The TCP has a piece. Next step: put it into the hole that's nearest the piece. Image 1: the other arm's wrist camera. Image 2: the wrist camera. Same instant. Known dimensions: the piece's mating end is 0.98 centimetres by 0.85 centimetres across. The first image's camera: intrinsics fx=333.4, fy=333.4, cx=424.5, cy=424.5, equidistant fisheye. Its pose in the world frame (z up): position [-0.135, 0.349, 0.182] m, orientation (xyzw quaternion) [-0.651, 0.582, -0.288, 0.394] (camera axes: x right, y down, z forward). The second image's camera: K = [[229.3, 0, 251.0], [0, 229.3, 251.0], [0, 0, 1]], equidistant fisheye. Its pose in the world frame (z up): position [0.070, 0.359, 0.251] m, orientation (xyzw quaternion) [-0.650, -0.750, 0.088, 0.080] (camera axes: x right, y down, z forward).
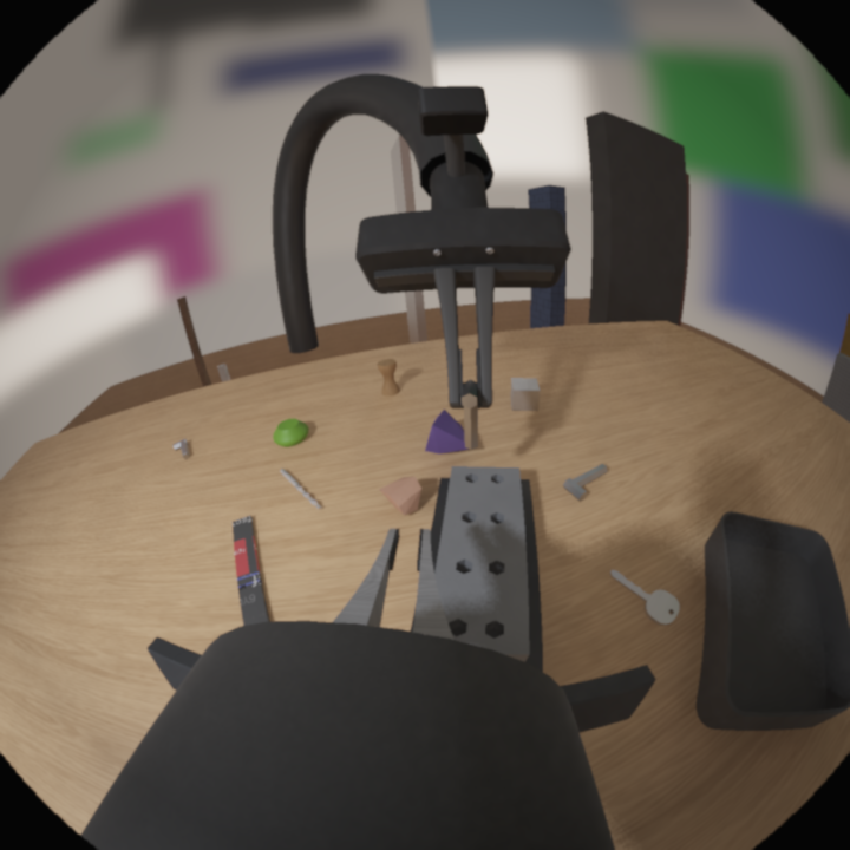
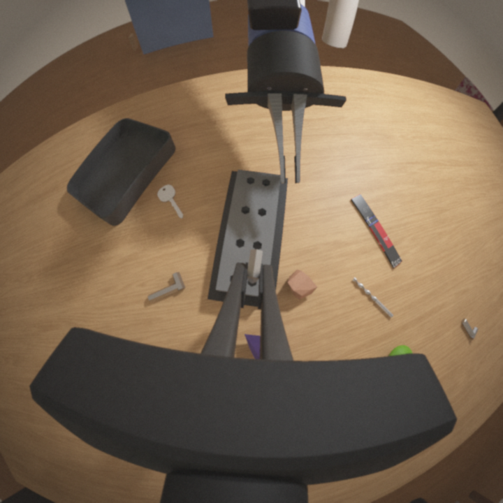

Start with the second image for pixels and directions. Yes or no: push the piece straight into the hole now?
Yes. It's lined up and straight, so push it straight in.
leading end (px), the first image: [471, 445]
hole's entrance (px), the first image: [471, 478]
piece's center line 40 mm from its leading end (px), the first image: [470, 391]
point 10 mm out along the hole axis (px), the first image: [472, 467]
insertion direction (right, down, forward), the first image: [0.08, 0.85, 0.52]
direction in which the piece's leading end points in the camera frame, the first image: [0.09, 0.85, 0.53]
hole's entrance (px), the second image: [252, 281]
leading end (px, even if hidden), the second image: [252, 278]
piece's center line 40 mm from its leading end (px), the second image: [253, 271]
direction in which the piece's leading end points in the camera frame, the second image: [-0.01, 0.24, 0.97]
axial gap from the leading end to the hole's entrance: 28.7 mm
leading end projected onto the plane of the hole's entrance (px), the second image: [252, 281]
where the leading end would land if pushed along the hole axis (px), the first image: [471, 478]
